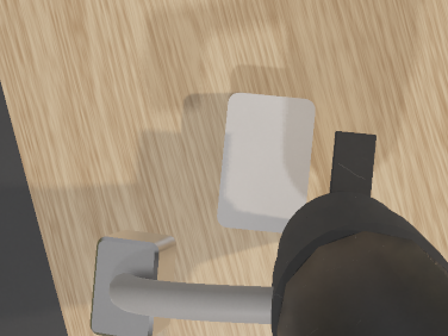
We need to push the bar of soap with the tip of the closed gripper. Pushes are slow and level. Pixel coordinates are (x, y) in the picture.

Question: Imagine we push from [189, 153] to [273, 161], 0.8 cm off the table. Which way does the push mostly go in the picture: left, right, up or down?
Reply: right

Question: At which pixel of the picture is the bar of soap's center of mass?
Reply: [266, 161]

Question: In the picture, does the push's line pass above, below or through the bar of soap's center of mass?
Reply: Through it

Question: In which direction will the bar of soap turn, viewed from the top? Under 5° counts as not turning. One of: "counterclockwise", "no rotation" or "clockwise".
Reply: no rotation
